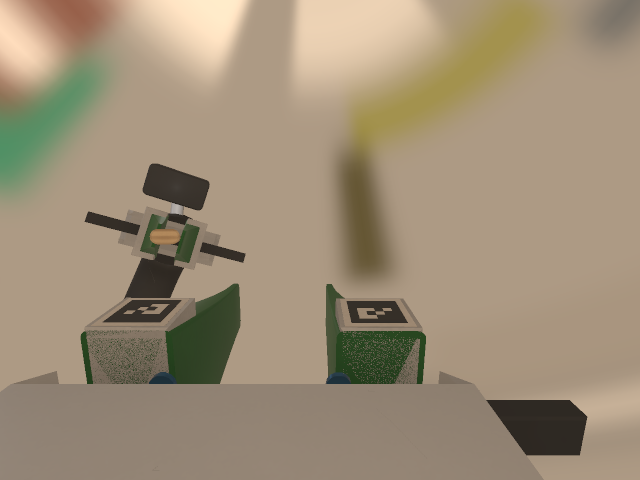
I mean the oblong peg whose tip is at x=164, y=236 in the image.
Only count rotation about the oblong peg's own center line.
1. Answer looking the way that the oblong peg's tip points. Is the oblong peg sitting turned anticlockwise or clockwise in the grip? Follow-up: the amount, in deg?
17 degrees clockwise
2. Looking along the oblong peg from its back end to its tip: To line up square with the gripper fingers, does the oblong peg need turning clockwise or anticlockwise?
Anticlockwise
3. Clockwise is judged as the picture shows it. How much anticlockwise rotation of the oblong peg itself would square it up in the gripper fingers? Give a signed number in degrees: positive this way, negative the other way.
-17
